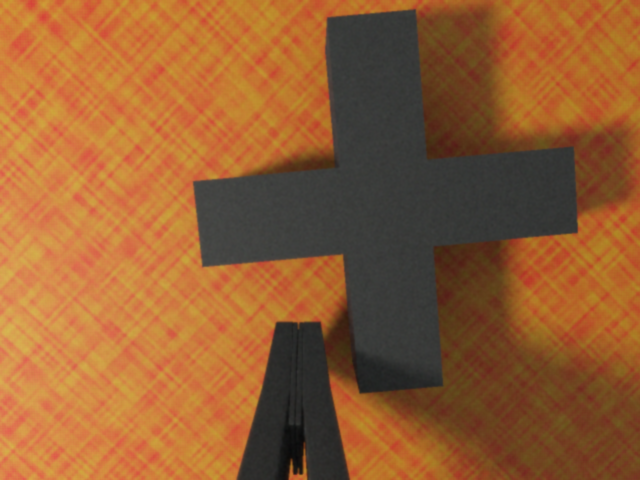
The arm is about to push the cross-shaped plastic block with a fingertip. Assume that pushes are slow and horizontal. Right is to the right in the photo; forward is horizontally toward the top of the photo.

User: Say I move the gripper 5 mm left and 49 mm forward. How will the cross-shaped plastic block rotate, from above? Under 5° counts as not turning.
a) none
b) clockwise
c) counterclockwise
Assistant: b

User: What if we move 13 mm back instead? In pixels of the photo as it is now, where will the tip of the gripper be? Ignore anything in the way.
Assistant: (299, 397)

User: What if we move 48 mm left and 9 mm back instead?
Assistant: (120, 384)
